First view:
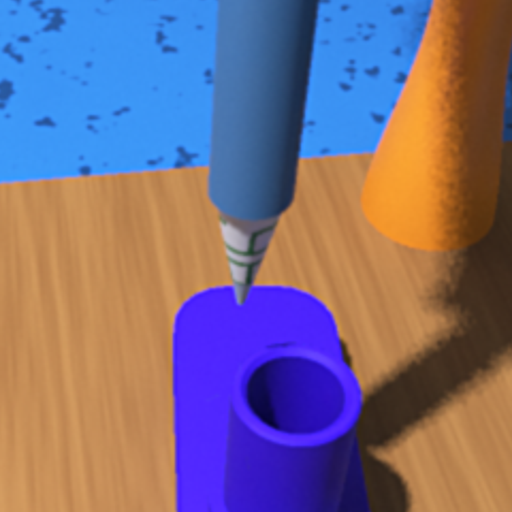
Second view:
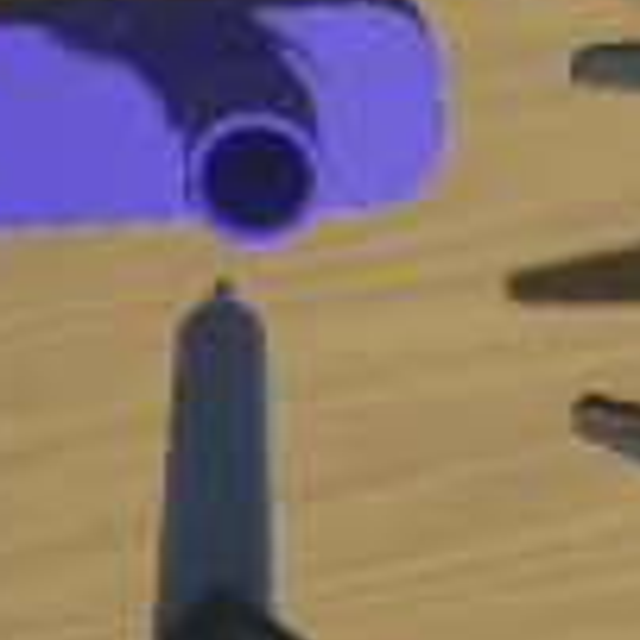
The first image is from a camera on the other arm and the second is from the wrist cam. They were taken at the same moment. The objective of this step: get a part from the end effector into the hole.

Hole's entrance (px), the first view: (296, 390)
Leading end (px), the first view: (241, 302)
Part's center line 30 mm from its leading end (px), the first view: (259, 92)
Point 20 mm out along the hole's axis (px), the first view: (313, 278)
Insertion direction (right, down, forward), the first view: [-0.01, 0.70, 0.71]
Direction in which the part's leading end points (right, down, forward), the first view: [-0.01, 0.72, 0.70]
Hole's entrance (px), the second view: (255, 180)
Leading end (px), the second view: (223, 279)
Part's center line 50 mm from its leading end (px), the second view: (217, 494)
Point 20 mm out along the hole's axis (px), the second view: (259, 243)
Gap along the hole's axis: 11.7 mm
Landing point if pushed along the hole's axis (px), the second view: (222, 241)
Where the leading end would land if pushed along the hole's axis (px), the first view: (235, 364)
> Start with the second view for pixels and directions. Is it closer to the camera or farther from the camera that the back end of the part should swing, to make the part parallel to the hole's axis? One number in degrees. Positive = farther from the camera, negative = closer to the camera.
0
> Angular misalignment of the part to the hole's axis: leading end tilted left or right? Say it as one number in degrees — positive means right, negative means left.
+1
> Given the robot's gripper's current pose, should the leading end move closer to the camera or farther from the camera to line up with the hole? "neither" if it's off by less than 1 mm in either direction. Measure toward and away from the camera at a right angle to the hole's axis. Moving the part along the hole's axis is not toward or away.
Closer
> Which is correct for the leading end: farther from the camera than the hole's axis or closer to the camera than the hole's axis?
Farther
